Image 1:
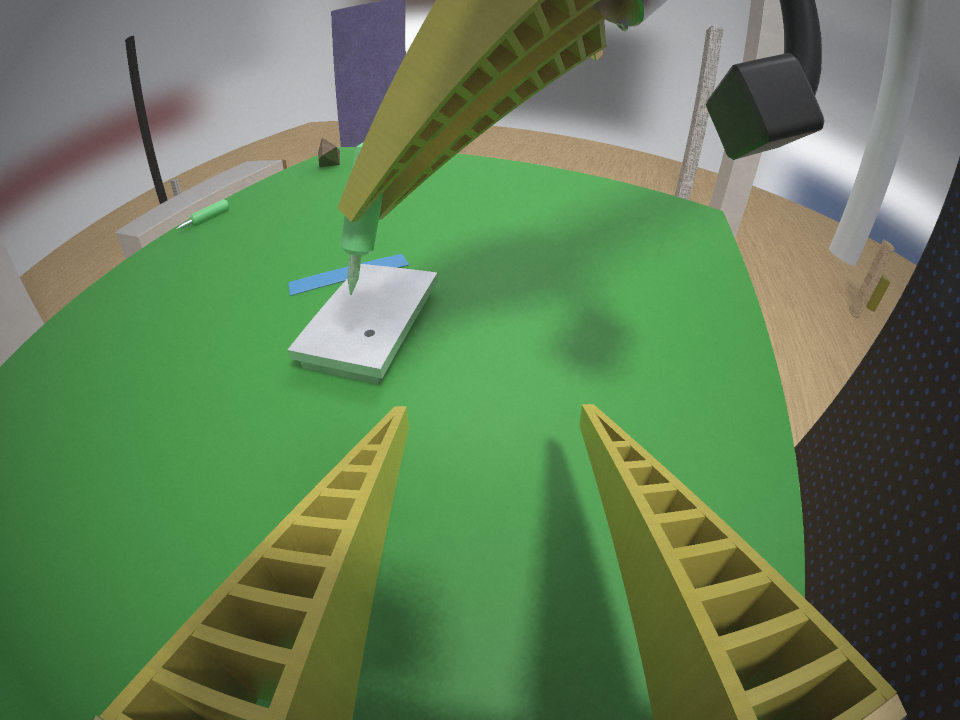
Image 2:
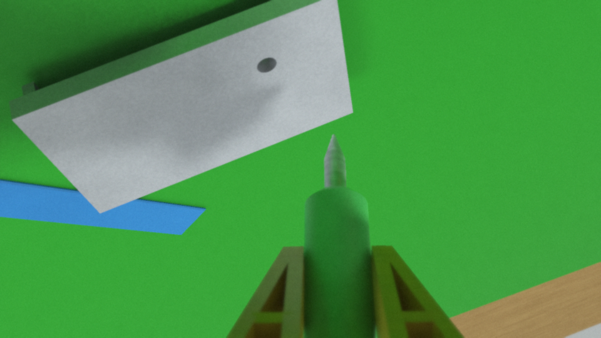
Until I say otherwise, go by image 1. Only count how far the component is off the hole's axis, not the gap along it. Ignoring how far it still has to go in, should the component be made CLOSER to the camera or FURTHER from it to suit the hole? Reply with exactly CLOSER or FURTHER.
FURTHER

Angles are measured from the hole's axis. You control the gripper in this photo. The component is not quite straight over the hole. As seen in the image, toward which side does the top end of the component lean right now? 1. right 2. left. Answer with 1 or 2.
1

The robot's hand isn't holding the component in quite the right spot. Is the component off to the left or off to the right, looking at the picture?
It's off to the left.

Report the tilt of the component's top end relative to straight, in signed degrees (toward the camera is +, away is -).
-13°
